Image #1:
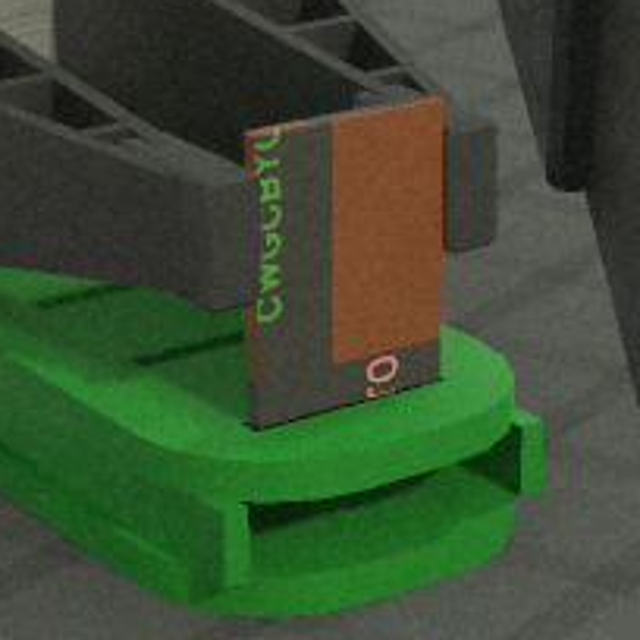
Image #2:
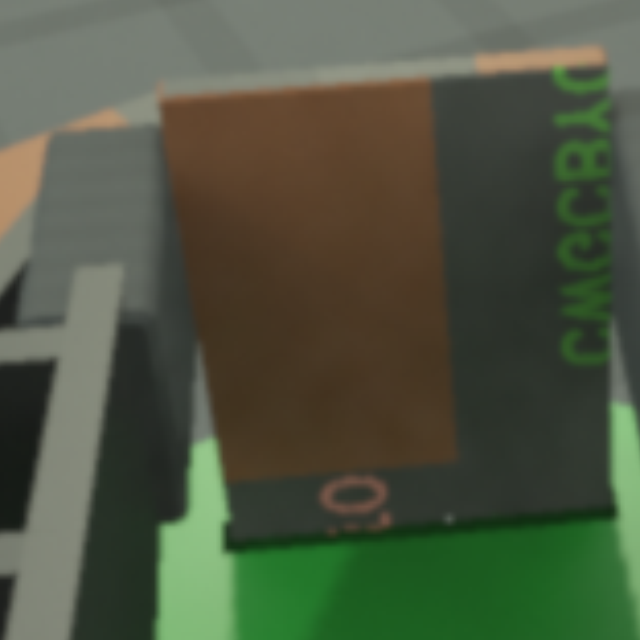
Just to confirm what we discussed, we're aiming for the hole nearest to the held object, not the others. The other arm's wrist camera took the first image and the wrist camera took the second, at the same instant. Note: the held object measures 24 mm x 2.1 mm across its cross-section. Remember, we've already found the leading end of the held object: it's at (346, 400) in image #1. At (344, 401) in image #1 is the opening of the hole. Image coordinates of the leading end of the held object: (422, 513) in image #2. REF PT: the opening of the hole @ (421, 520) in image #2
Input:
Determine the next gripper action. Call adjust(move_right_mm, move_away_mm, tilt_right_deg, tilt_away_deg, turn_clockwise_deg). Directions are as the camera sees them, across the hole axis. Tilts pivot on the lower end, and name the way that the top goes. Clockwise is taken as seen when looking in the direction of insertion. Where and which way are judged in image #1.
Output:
adjust(-0.1, 0.4, 0, 0, 0)
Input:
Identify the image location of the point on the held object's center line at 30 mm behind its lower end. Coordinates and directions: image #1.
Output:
(345, 132)
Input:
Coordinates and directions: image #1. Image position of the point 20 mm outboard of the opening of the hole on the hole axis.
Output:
(343, 223)
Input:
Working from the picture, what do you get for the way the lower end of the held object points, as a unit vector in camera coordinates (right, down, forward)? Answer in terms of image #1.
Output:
[0.01, 0.96, 0.26]
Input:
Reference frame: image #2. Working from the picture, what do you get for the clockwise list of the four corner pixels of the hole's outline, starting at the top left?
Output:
(221, 520), (615, 486), (621, 519), (220, 555)
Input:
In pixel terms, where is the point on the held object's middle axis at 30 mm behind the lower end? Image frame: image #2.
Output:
(386, 103)
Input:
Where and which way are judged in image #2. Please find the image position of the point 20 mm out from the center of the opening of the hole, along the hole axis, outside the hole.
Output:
(398, 261)
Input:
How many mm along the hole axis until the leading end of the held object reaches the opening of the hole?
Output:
0.2 mm
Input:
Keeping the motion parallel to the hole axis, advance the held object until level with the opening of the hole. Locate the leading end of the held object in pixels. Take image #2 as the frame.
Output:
(422, 515)
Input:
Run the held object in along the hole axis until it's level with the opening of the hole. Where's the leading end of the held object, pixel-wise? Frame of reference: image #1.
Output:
(346, 402)
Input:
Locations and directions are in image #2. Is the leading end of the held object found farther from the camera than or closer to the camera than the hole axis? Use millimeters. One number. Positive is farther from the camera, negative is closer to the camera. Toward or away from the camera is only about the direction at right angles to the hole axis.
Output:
+0.4
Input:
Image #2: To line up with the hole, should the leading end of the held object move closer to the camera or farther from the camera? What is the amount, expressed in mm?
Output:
Closer, 0.4 mm
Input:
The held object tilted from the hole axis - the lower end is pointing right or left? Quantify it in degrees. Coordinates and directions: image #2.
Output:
0°
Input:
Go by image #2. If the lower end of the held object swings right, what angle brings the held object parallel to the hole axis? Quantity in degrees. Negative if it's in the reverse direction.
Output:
0
